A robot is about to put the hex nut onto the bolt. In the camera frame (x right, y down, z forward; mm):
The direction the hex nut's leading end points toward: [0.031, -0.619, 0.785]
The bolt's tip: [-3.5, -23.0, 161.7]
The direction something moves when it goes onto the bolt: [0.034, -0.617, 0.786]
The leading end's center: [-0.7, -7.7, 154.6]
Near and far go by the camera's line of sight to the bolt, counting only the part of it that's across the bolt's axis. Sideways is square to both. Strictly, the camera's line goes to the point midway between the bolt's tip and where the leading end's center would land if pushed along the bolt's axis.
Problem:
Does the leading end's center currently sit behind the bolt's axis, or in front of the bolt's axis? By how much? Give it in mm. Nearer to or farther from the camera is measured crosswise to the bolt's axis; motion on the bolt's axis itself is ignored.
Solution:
behind, 7.4 mm
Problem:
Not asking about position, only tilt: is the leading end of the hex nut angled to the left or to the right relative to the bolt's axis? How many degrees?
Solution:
0 deg
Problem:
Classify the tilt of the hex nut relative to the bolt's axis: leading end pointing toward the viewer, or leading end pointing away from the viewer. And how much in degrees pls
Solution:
0 deg
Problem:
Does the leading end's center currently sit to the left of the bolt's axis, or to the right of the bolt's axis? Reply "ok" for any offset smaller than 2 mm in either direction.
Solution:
right
